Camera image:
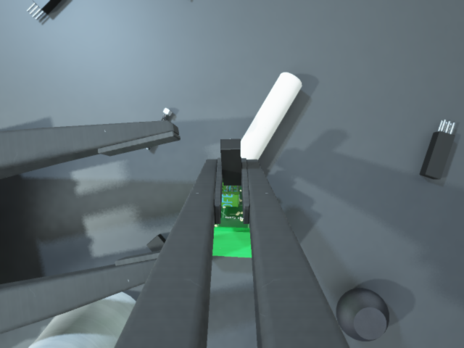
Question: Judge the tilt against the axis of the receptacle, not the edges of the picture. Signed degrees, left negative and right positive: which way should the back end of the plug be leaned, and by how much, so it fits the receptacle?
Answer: +1.6°
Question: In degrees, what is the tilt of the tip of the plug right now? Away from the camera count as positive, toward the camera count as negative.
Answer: +15.2°
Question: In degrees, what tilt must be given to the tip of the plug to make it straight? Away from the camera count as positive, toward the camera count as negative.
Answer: -15.2°
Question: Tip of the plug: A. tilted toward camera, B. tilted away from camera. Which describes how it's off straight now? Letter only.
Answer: B
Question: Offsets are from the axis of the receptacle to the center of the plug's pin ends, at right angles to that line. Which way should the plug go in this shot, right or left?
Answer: It should go left.
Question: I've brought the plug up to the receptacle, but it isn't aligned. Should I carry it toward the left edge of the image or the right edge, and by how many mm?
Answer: The left edge, 2.7 mm
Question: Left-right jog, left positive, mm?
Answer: 2.7 mm
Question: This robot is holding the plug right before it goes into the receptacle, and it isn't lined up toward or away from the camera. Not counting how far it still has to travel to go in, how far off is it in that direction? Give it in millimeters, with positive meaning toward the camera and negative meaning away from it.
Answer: +1.5 mm
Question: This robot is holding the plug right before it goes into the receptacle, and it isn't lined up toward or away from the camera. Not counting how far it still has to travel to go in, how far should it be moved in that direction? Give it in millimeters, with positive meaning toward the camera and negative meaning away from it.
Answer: -1.5 mm
